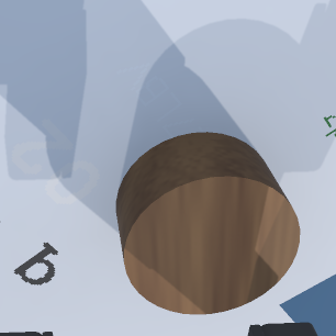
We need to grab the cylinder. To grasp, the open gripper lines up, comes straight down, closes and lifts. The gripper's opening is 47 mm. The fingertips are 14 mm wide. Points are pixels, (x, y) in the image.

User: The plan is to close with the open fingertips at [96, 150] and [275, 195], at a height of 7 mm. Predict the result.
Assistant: A finger hits the cylinder on the way in.
